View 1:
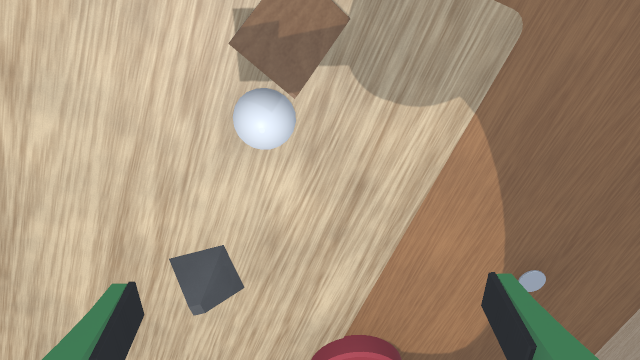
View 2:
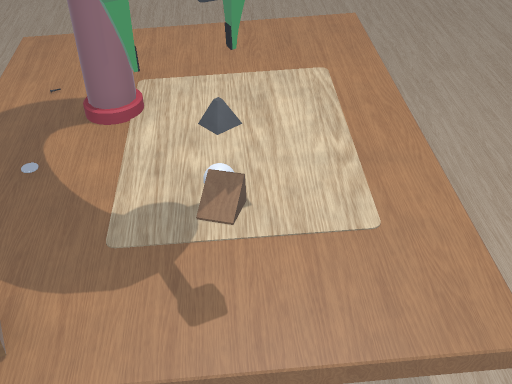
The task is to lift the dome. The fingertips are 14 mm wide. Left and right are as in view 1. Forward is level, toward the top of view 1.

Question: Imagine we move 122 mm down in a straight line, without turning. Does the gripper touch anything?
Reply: No
